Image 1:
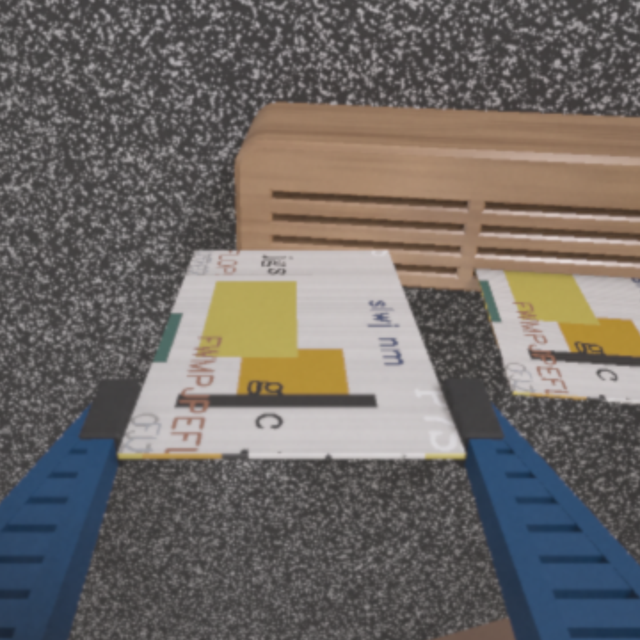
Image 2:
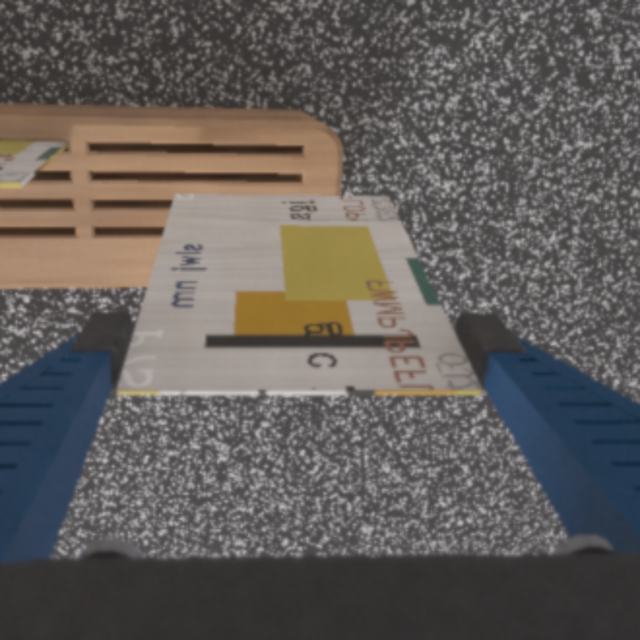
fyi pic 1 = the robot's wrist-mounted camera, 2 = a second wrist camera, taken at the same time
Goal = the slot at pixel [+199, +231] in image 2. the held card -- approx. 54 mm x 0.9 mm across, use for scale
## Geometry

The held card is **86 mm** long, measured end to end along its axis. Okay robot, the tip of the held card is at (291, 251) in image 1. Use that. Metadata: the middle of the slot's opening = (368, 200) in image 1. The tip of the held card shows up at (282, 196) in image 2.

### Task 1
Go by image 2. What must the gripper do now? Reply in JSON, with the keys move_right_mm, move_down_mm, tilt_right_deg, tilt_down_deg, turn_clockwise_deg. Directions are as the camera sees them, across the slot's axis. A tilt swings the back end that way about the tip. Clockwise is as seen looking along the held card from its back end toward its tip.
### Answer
{"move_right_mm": -21.2, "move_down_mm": 11.2, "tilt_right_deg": 5, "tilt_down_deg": -8, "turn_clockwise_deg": 1}
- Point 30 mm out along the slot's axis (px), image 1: (370, 253)
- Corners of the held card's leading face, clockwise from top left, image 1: (200, 250), (382, 250), (382, 253), (200, 253)
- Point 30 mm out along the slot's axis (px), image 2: (201, 263)
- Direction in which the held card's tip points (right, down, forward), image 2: [-0.03, -0.50, 0.86]
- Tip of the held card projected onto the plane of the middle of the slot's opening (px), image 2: (277, 188)
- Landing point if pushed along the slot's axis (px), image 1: (294, 233)

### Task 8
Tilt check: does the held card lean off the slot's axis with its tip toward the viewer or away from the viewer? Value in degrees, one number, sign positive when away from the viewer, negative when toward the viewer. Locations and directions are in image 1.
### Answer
8

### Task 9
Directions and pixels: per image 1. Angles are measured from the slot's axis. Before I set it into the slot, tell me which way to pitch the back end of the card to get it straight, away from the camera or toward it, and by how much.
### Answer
Away from the camera by 8°
